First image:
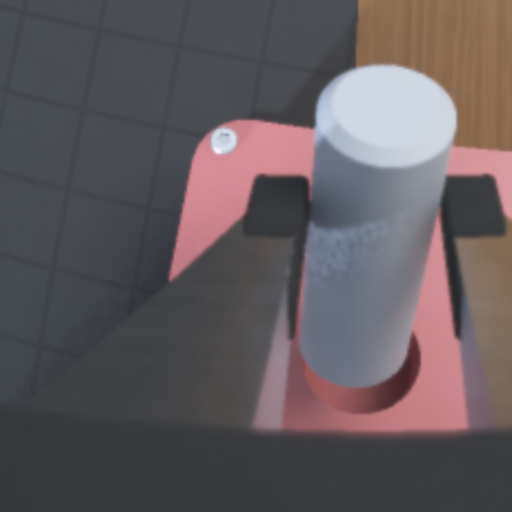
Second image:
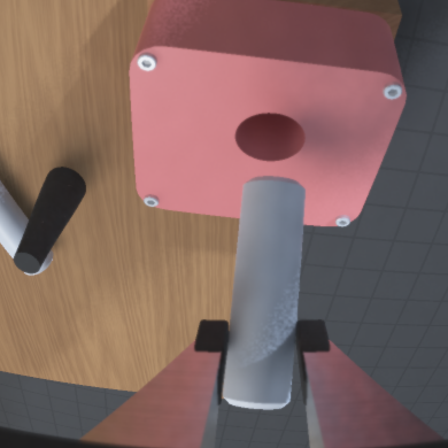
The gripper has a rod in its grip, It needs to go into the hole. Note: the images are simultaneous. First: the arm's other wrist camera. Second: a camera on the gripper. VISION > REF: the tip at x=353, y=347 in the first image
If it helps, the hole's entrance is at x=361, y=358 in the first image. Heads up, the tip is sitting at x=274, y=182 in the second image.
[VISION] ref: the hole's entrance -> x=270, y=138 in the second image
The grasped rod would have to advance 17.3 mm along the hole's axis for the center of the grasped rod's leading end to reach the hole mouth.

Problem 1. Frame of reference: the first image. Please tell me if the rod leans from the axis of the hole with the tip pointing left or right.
left
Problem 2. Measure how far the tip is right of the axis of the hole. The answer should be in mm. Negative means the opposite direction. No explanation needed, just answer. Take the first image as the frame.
-2
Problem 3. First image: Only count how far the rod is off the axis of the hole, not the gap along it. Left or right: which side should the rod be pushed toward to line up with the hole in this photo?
right
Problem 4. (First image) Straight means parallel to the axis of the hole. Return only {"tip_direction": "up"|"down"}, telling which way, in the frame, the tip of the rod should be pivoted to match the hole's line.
{"tip_direction": "up"}
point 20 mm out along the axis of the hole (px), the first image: x=364, y=349
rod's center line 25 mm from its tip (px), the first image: x=364, y=269
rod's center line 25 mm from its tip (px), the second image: x=267, y=268
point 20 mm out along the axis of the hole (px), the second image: x=268, y=188
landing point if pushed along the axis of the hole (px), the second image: x=276, y=139
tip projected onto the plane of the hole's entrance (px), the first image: x=351, y=355
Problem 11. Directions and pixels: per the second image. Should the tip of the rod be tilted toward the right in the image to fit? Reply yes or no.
no
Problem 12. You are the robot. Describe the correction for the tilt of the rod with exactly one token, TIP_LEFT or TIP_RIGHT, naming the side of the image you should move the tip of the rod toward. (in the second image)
TIP_LEFT
